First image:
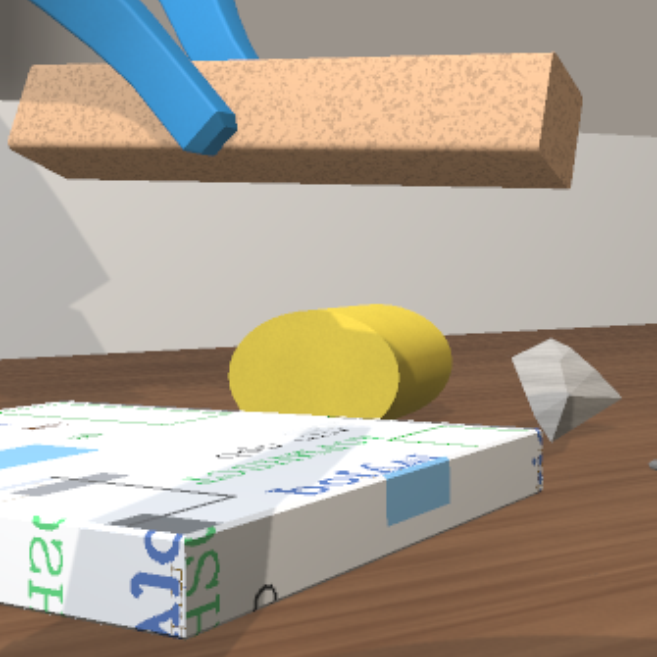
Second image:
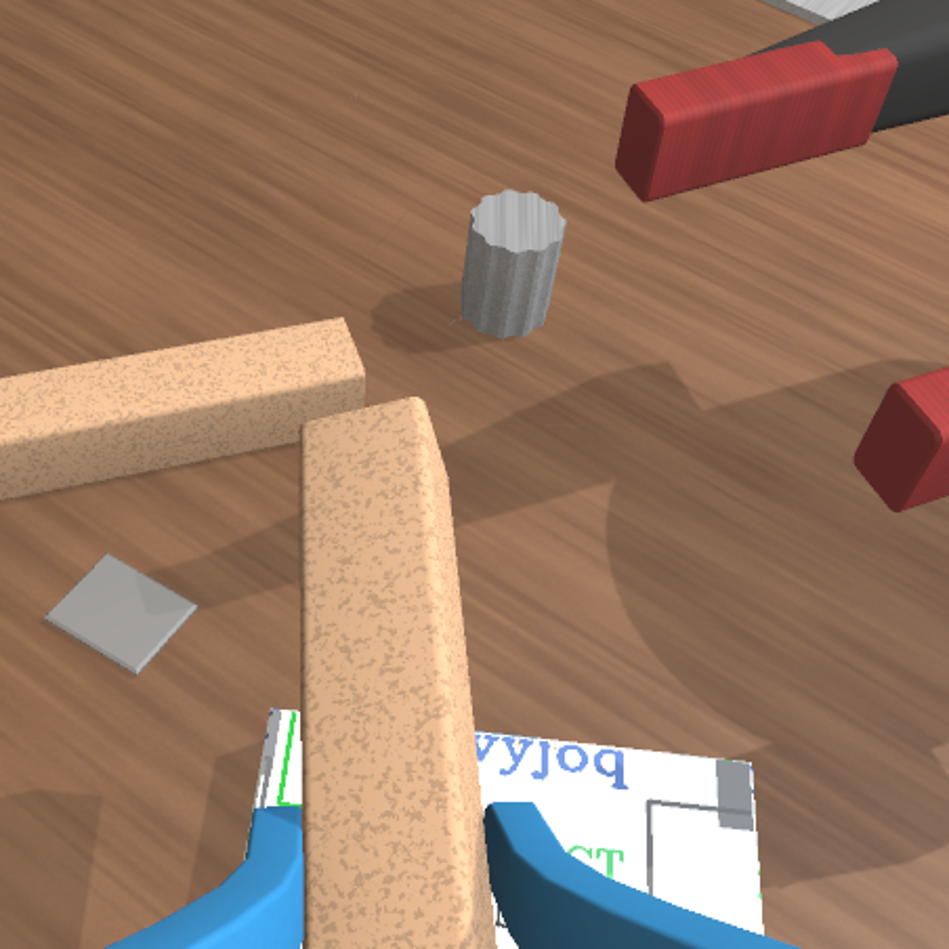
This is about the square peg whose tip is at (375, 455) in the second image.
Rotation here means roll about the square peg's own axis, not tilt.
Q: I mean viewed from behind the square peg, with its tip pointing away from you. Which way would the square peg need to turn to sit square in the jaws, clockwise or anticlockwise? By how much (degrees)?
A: Clockwise, 17.3°
